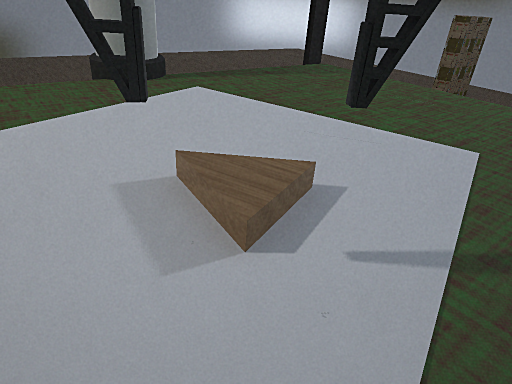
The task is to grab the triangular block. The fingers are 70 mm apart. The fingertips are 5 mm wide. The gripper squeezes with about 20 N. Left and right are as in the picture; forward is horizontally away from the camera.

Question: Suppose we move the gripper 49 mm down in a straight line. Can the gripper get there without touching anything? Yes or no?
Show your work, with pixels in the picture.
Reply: Path of the gripper's tip: [252, 103] to [245, 221]
Height above the table: 63 mm to 14 mm
Nothing is in the way.
Answer: Yes
